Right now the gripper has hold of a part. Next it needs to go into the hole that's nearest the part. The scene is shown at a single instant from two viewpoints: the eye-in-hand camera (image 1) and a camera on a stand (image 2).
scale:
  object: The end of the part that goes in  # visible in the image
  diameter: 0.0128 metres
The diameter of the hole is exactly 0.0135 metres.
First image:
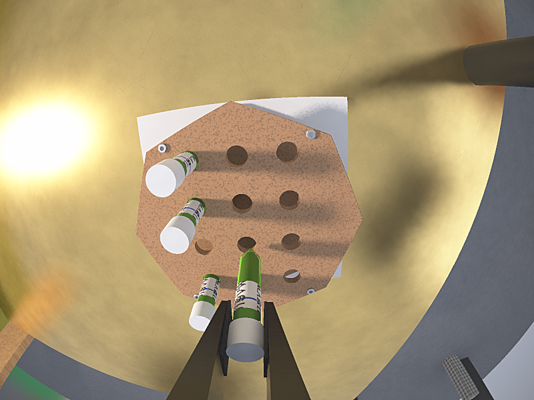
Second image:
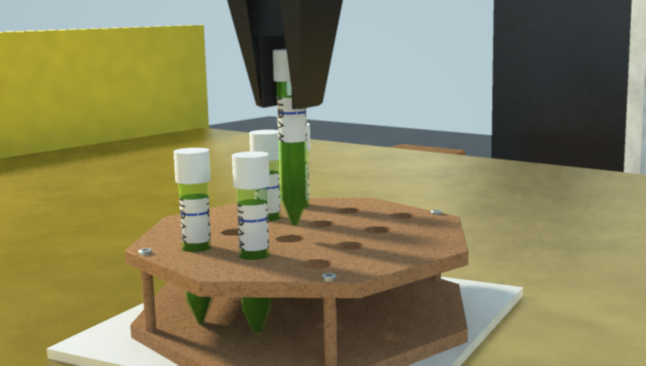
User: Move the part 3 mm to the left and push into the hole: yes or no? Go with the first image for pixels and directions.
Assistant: Yes. It's already straight, so go ahead.
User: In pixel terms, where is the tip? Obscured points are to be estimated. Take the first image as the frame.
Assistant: (251, 250)
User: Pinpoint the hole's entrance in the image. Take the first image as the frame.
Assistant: (246, 245)
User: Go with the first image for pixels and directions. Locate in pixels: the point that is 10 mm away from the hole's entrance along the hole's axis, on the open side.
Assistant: (246, 252)
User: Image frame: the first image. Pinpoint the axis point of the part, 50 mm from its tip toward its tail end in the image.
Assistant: (247, 303)
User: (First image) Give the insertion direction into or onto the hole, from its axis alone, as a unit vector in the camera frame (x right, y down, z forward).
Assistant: [-0.02, -0.35, 0.94]
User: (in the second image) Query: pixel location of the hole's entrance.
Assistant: (289, 238)
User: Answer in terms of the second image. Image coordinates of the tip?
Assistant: (294, 225)
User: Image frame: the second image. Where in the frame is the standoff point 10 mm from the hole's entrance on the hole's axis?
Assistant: (289, 217)
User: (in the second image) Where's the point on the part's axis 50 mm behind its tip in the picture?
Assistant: (292, 116)
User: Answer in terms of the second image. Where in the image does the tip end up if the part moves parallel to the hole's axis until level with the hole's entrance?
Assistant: (295, 239)
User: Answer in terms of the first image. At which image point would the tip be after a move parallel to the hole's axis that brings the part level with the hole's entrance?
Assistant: (251, 245)
